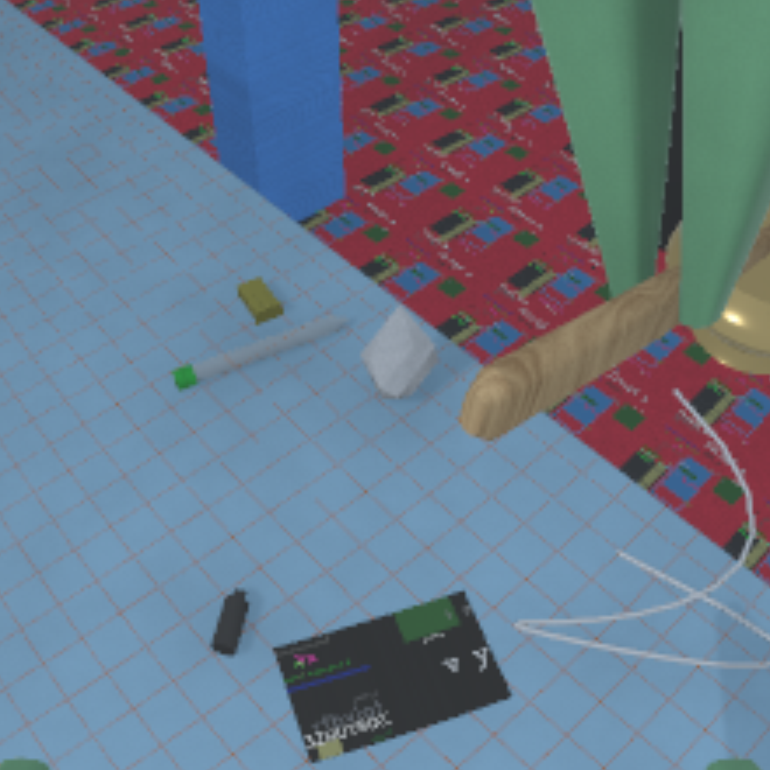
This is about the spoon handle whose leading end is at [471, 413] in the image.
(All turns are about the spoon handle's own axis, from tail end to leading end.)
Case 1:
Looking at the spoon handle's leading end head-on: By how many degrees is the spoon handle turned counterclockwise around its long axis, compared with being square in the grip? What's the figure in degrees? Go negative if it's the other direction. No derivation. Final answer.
-18

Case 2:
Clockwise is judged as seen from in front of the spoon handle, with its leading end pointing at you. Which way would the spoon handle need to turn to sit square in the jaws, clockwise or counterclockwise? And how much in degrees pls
18° counterclockwise

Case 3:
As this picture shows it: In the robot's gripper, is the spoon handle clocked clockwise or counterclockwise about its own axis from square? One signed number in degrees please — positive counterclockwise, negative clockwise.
-18

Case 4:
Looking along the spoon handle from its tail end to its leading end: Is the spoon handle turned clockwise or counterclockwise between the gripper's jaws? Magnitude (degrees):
18° counterclockwise
